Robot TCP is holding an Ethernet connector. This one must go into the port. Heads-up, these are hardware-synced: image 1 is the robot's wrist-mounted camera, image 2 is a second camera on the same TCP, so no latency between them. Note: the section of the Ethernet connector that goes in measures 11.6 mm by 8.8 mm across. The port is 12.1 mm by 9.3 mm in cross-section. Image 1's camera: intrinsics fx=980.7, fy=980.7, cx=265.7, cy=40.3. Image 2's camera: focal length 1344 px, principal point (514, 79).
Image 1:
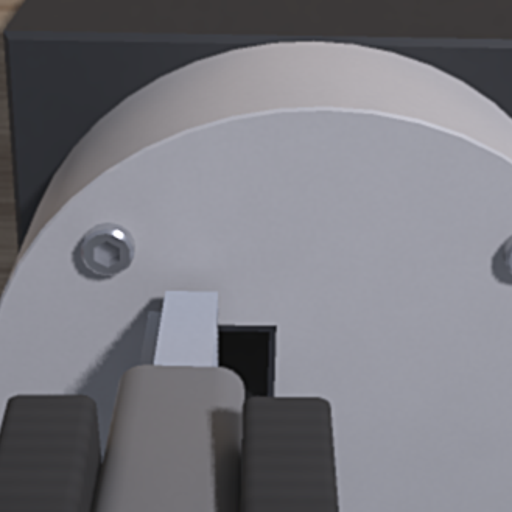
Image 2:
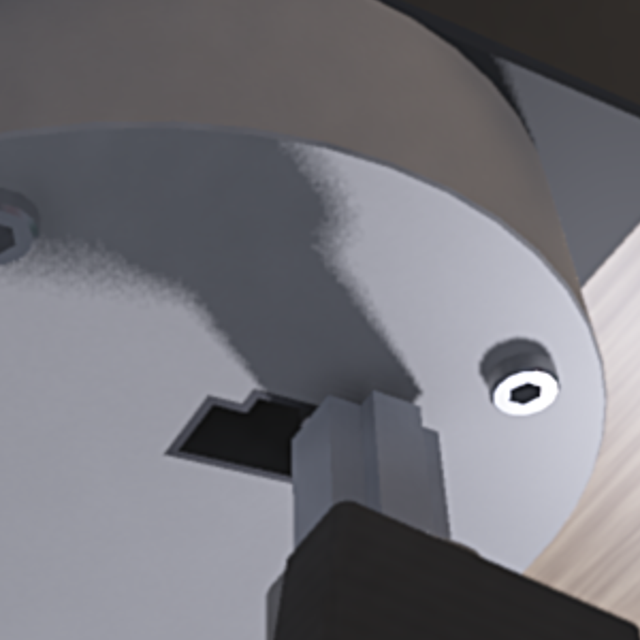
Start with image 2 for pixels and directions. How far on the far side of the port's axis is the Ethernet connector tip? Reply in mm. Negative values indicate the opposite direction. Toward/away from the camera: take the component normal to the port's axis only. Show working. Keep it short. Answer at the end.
Image 2: tip at (366, 433), port at (255, 441)
Image 1: tip at (192, 326), port at (241, 369)
Let g be the gap along the axis, d the offset away from image 2's camera, and s the offset to the right in image 2
s ≈ 10.0 mm
In image 2 it looks 0.3 mm out along the axis: 0.8 g + 0.6 d - 0.03 s = 0.3
In image 1 it looks -5.1 mm out along the axis: 0.61 g - 0.42 d - 0.67 s = -5.1
Solving: g = 1.7 mm, d = -1.3 mm
=> -1.3

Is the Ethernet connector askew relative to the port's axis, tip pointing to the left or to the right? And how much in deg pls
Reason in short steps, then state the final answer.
Tip at (366, 433)
10 mm back along its center line: (371, 525)
If it were straight, that would be at (378, 528)
The difference has a component of 6.0 px to the left
At about 11.74 px/mm, that's 6.0 / 11.74 = 0.5 mm
Its back end leans asin(0.5 / 10) = 3° that way, so its tip points to the right
=> 3° right

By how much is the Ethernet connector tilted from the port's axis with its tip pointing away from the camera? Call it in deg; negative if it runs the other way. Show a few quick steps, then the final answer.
Tip at (366, 433)
10 mm back along its center line: (371, 525)
If it were straight, that would be at (378, 528)
The difference has a component of 4.1 px nearer to the camera
At about 6.73 px/mm, that's 4.1 / 6.73 = 0.6 mm
Its back end leans asin(0.6 / 10) = 3° that way, so its tip points further from the camera
=> 3

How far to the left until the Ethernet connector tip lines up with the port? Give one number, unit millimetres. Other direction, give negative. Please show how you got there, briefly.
Tip at (366, 433), port at (255, 441)
Gap along the axis ≈ 1.7 mm
Pushed straight in, it lands at (364, 418)
Its miss has a component of 110.3 px to the right
Scale that way ≈ 10.99 px/mm
Offset = 110.3 / 10.99 = 10.0 mm
=> 10.0
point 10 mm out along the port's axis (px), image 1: (241, 421)
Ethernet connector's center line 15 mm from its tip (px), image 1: (182, 414)
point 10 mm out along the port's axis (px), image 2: (260, 536)
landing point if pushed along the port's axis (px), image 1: (193, 319)
